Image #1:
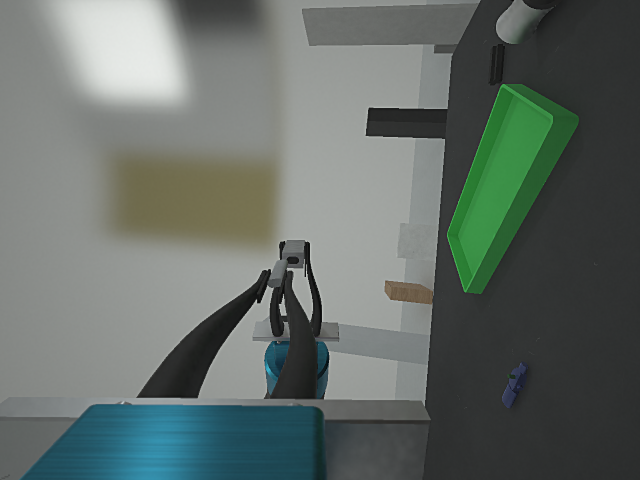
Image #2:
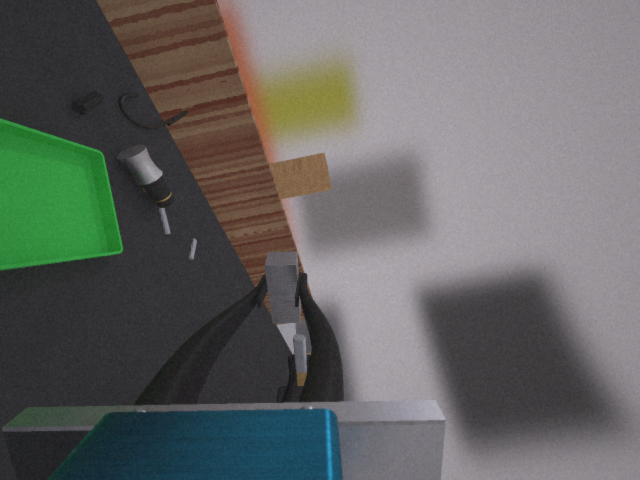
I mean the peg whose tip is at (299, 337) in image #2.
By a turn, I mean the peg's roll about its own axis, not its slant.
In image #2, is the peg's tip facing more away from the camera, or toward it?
toward
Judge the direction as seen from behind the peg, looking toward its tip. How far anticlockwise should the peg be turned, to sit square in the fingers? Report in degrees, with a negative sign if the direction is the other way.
-10.3
